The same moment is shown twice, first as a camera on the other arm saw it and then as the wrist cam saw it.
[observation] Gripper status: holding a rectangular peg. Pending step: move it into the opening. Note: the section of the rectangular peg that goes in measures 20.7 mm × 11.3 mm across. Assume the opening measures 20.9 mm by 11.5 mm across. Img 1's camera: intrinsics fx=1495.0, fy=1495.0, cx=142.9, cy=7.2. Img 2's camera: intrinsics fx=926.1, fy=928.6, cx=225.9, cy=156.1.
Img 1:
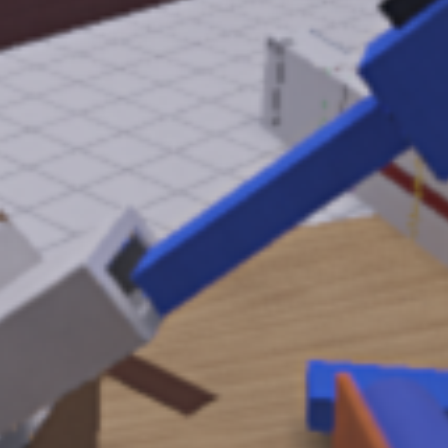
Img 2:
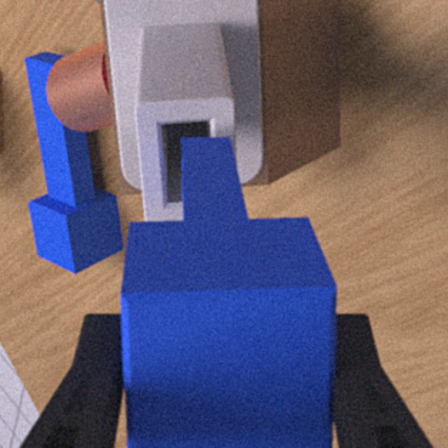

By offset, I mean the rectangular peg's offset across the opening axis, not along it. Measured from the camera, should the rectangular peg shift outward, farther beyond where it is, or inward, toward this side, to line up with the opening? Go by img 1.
Outward
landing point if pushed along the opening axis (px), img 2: [205, 173]

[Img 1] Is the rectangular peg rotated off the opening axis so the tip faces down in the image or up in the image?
down

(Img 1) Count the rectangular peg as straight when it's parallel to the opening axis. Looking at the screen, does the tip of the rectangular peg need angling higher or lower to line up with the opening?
Higher
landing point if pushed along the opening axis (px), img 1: [146, 289]
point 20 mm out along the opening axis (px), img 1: [205, 226]

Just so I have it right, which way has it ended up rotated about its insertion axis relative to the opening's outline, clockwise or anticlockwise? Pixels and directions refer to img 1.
Clockwise

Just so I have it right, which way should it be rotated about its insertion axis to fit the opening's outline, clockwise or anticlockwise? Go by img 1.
Anticlockwise
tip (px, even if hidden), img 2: [206, 179]
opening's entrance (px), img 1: [139, 269]
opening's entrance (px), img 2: [188, 164]
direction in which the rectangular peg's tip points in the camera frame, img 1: [-0.77, 0.58, 0.26]
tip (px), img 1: [155, 282]

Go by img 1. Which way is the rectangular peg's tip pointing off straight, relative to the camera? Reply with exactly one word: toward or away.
toward
